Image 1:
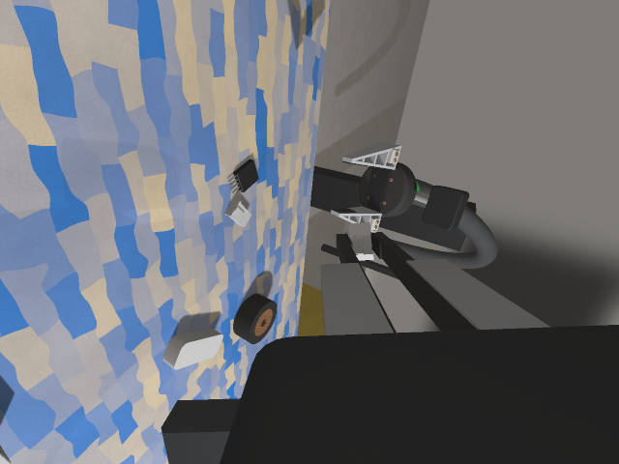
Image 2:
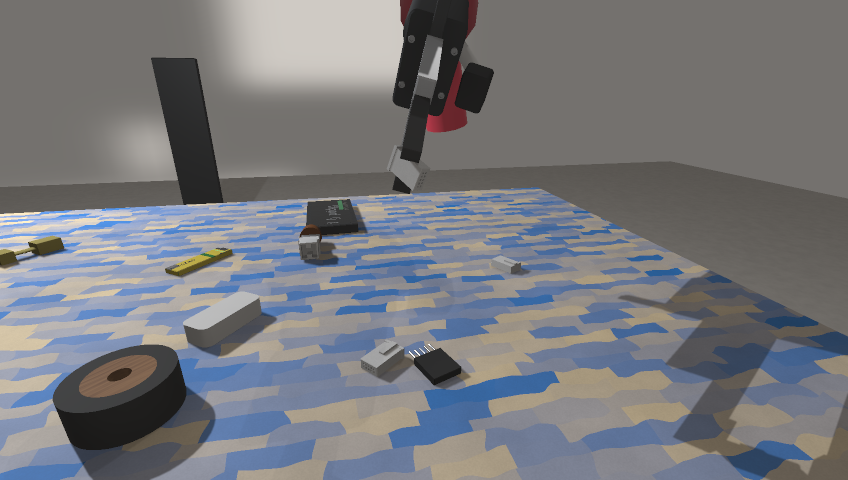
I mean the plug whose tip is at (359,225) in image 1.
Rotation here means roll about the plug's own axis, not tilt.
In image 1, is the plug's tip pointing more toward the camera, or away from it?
Away
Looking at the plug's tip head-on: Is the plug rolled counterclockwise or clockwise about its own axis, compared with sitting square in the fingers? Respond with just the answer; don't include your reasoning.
Clockwise
